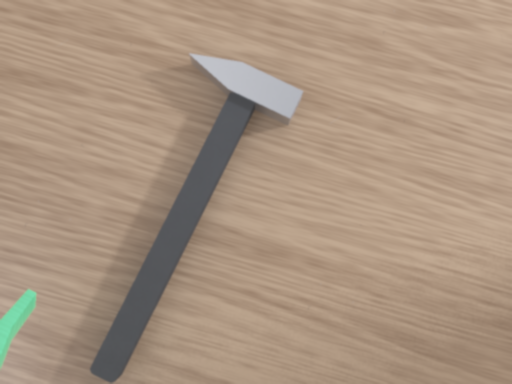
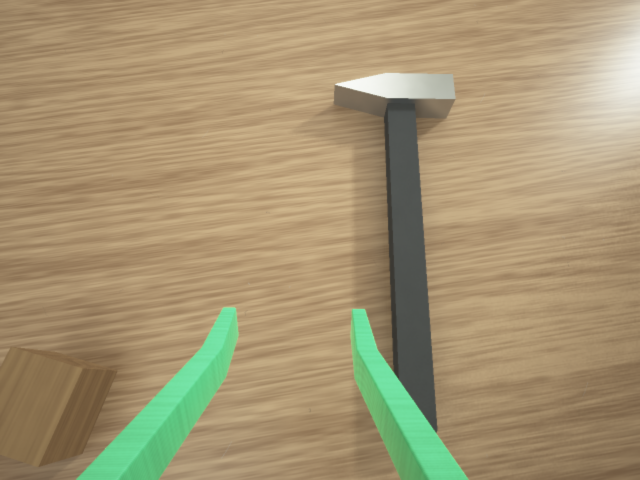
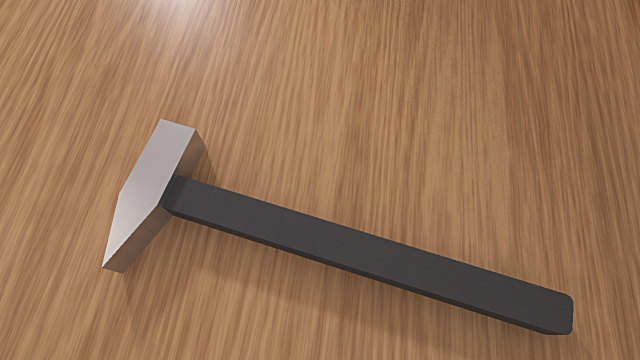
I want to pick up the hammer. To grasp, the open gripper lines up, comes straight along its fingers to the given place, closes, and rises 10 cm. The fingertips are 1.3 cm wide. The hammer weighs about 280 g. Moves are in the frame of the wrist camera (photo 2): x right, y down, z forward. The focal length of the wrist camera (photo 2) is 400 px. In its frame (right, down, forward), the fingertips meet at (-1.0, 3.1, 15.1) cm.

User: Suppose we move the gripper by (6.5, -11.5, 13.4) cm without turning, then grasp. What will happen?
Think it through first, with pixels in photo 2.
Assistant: Open fingertips: (367, 122) and (427, 122)
Their height above the table: 1.1 cm
Way in: clear.
The fingers overlap it by 1.5 cm from their tips.
Width at the pads: 1.9 cm
Once gripped, the pads press on it head-on.
Weight: about 280 g
Center of mass: (403, 115)
The pads can hold that.
Answer: It's held firmly, and lifts cleanly.
